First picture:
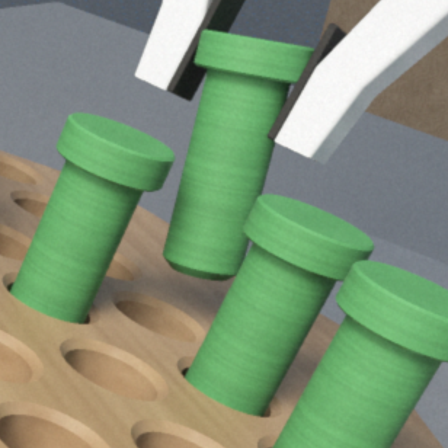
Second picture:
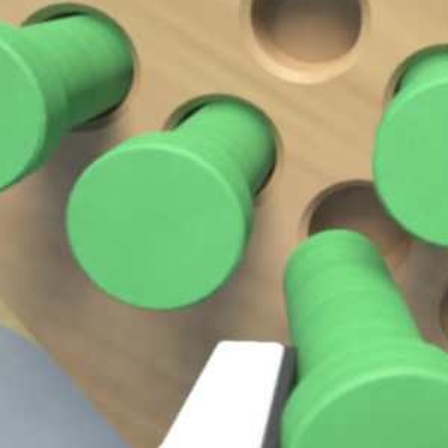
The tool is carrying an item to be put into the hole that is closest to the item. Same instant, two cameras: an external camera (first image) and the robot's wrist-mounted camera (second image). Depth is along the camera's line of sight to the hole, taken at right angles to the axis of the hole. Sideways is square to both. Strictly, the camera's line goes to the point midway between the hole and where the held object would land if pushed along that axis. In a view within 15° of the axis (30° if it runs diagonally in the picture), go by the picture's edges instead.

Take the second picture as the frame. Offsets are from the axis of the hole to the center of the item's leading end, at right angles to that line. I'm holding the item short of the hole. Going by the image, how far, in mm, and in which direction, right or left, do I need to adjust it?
3.0 mm, right
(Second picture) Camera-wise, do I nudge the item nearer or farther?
nearer
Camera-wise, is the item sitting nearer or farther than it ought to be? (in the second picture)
farther
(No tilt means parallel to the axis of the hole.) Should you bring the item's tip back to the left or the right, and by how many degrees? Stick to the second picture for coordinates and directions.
The right, 12°
